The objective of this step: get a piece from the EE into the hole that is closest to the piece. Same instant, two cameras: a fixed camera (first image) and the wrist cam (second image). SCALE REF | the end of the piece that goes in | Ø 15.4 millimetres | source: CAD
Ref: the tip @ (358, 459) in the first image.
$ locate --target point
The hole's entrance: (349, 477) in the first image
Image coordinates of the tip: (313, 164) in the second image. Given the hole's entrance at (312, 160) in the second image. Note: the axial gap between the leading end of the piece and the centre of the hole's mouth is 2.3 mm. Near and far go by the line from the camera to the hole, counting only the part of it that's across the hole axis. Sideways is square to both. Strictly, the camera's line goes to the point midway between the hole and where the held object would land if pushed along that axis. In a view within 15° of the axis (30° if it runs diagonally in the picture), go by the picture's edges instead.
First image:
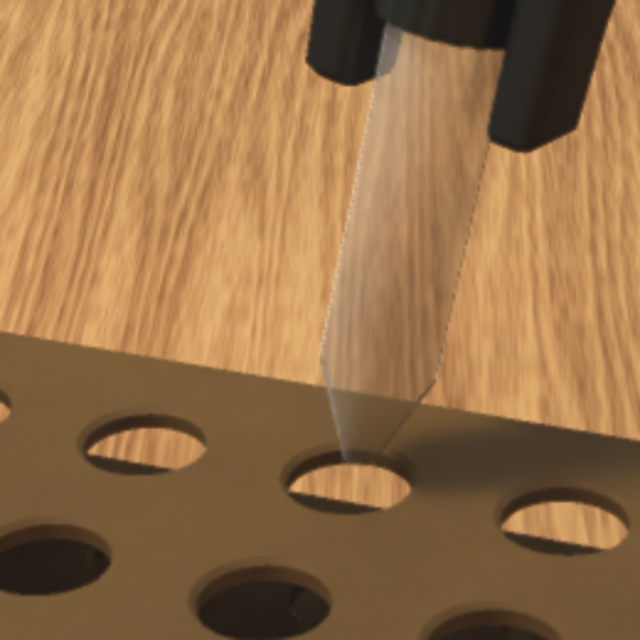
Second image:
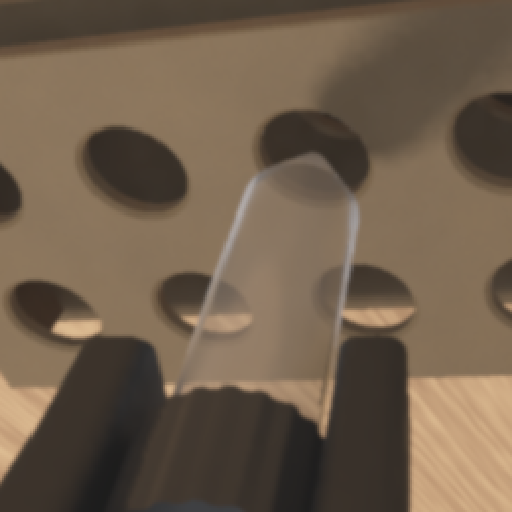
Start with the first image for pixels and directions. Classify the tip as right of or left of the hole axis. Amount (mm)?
right, 1.2 mm
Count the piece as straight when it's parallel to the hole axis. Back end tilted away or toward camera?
away
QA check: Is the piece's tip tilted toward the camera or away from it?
The tip is tilted 3° toward the camera.
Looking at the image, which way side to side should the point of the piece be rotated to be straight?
Right
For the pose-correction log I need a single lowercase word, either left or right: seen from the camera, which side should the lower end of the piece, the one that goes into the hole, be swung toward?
right
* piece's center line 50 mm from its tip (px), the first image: (435, 102)
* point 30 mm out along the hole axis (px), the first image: (344, 271)
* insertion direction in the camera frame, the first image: [0.00, 0.87, 0.49]
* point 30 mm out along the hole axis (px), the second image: (252, 302)
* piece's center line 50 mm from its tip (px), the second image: (253, 390)
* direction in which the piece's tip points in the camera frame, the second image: [0.00, -0.57, 0.82]
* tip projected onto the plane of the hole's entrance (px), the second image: (317, 155)
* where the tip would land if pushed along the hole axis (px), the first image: (358, 475)
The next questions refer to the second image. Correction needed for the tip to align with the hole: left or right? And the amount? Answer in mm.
left, 0.3 mm
